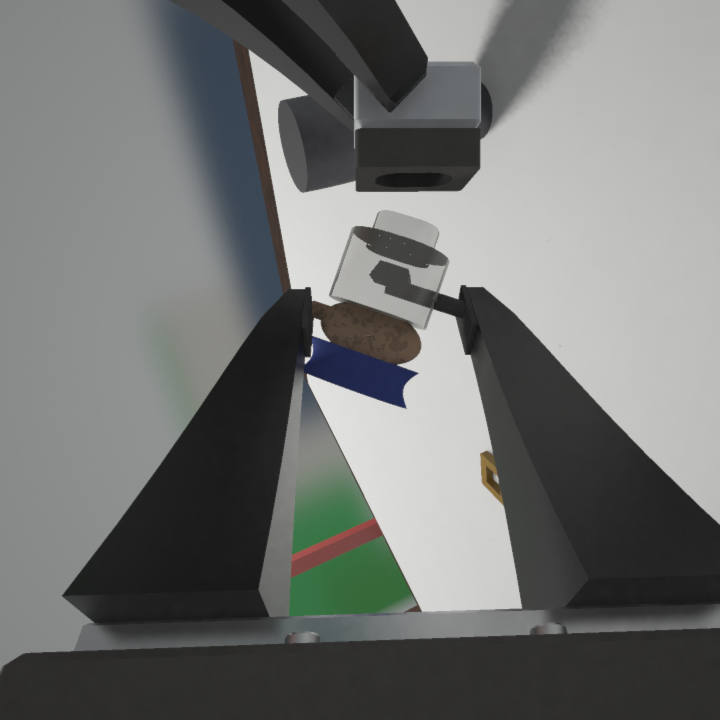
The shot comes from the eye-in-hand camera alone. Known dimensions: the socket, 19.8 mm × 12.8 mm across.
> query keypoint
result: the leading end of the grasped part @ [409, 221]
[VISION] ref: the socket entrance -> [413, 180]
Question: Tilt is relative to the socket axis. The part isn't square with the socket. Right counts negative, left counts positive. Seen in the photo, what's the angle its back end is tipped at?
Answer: 20°
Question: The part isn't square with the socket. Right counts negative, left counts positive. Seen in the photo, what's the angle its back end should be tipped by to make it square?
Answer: -20°
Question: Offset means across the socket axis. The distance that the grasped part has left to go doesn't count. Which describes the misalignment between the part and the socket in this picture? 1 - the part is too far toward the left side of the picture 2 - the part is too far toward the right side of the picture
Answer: 1
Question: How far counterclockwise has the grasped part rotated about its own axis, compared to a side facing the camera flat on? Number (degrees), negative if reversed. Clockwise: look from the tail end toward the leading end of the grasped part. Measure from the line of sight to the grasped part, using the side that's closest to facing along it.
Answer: 9
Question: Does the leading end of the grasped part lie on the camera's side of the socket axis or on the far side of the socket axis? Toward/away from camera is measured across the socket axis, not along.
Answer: Far side
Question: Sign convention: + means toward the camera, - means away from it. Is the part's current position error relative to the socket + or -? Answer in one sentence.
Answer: The error is -.
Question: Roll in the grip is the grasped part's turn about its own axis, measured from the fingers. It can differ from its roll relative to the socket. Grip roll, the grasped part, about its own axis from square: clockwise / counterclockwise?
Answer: Counterclockwise
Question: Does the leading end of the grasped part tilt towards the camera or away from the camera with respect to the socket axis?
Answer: Away
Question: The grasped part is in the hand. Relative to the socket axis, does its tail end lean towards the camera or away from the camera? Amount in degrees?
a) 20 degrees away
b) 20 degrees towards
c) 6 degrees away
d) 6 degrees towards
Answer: d
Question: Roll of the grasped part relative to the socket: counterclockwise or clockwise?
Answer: Counterclockwise
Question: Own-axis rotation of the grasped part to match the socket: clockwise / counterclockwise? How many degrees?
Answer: 11 degrees clockwise
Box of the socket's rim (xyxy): [374, 172, 452, 187]
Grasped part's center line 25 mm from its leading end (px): [380, 304]
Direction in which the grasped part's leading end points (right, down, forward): [0.33, -0.94, -0.02]
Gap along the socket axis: 0.7 cm
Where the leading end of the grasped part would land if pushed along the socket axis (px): [408, 195]
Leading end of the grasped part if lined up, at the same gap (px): [413, 210]
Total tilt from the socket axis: 20 degrees
